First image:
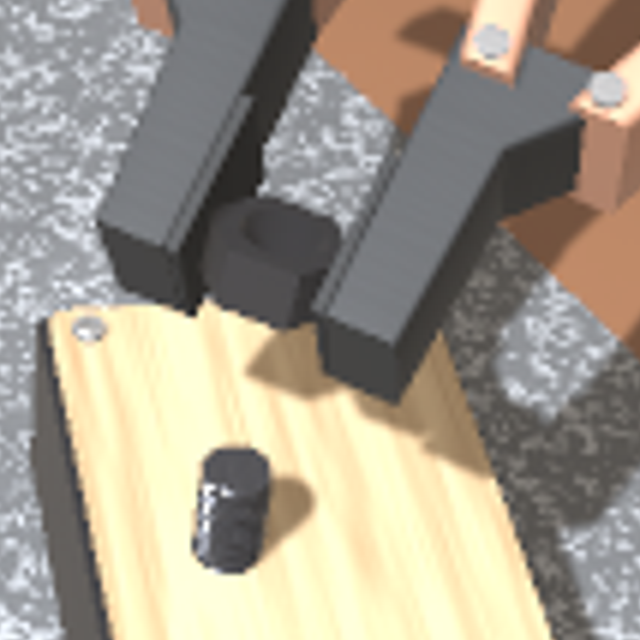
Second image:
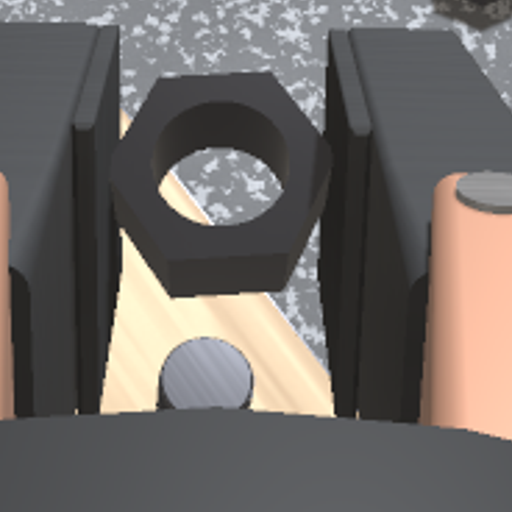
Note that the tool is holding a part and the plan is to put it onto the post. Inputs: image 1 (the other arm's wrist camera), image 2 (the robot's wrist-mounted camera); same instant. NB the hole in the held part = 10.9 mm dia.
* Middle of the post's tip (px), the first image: [237, 468]
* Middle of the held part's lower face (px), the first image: [267, 290]
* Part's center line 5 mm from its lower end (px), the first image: [276, 257]
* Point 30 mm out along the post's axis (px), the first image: [259, 296]
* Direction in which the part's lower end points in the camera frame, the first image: [-0.12, 0.73, 0.67]
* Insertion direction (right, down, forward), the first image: [0.02, 0.65, 0.76]
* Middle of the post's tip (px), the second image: [206, 378]
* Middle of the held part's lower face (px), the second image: [220, 206]
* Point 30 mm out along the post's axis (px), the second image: [230, 214]
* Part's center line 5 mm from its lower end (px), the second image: [220, 180]
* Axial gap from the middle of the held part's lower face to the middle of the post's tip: 31.4 mm
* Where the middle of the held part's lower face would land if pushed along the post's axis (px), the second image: [197, 378]
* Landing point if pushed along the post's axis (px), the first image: [244, 470]

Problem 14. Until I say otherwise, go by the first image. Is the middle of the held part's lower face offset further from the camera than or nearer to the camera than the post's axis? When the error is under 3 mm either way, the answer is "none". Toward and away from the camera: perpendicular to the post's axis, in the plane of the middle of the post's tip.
none

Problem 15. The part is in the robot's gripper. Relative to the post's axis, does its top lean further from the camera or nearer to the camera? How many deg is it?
8° further

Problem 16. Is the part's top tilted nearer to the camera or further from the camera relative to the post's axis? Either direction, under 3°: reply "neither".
Further

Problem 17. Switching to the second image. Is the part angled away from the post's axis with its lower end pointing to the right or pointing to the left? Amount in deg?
3° right

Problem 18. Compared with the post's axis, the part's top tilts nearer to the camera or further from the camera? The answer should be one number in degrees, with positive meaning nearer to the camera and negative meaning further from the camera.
10

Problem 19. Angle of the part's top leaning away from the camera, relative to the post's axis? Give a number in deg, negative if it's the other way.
-10
